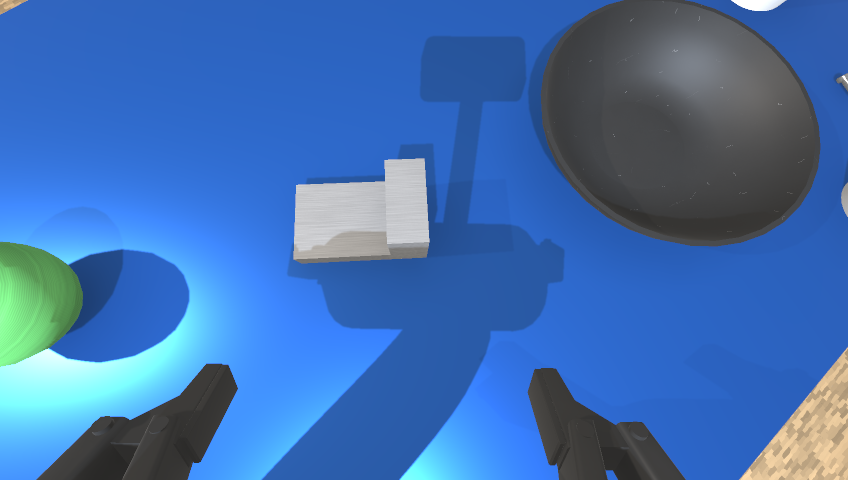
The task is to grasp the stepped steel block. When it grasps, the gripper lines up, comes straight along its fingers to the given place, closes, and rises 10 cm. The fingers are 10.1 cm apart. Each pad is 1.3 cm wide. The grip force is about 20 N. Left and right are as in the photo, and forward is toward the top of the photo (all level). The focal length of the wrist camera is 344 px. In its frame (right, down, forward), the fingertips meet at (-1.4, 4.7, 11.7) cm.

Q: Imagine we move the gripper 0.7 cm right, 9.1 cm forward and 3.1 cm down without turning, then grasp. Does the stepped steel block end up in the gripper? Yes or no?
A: No

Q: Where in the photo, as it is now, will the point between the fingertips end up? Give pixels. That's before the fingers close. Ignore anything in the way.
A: (409, 171)

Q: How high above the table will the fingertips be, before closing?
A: 5.9 cm

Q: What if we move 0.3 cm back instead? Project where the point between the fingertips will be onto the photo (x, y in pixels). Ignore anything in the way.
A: (383, 387)

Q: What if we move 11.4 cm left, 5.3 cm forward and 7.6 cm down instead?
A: (202, 261)

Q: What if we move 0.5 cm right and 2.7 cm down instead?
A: (402, 367)

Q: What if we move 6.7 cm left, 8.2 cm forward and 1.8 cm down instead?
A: (241, 175)
